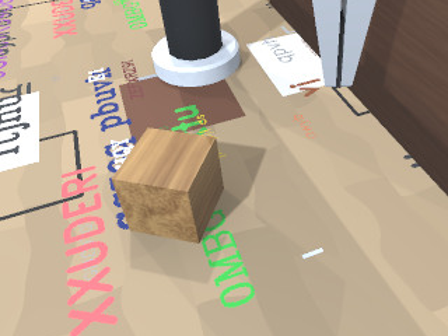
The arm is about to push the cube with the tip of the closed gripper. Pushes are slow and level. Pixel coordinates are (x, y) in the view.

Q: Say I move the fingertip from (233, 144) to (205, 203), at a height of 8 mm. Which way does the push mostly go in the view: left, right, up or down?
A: down

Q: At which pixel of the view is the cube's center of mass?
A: (172, 184)

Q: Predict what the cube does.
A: It slides, and turns clockwise by about 35° (seen from above).
